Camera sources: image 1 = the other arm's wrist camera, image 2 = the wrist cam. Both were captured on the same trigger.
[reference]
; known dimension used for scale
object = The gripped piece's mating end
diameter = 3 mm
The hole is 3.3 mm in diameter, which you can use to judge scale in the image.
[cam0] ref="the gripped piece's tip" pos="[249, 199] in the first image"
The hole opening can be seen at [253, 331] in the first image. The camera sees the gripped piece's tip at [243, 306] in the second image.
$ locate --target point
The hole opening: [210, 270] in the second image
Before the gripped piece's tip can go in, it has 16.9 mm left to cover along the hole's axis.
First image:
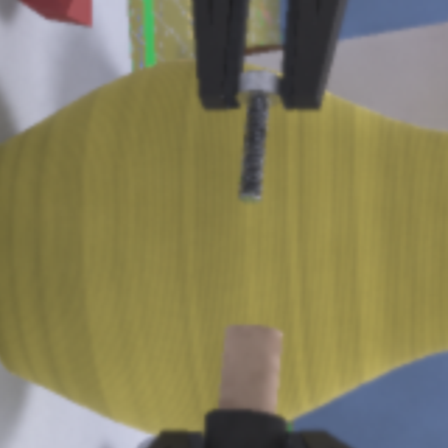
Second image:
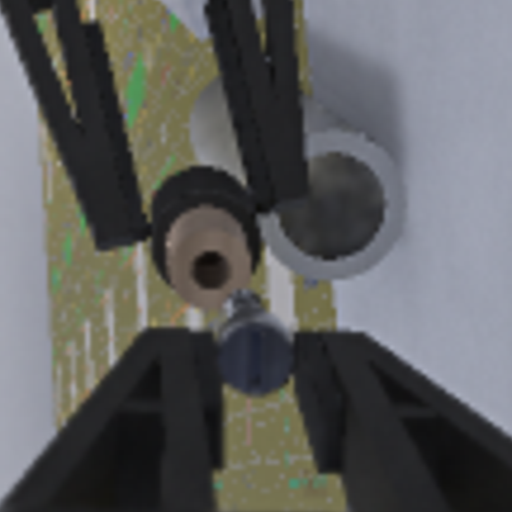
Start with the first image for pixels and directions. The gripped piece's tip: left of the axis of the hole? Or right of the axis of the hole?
left
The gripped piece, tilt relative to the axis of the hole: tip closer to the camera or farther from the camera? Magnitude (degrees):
0 deg
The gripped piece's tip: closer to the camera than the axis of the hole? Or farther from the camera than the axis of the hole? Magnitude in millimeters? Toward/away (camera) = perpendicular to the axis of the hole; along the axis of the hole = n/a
0.5 mm closer
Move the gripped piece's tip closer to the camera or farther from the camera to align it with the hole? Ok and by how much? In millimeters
0.5 mm farther
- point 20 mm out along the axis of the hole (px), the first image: [267, 179]
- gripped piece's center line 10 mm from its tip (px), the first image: [256, 125]
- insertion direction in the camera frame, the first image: [-0.10, 0.96, -0.25]
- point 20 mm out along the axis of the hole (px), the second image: [220, 326]
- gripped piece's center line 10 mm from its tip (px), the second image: [250, 336]
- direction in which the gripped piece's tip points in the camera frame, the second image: [0.01, -0.13, 0.99]
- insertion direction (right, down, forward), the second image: [0.01, -0.14, 0.99]
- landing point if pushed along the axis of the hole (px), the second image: [233, 261]
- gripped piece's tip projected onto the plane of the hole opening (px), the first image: [237, 329]
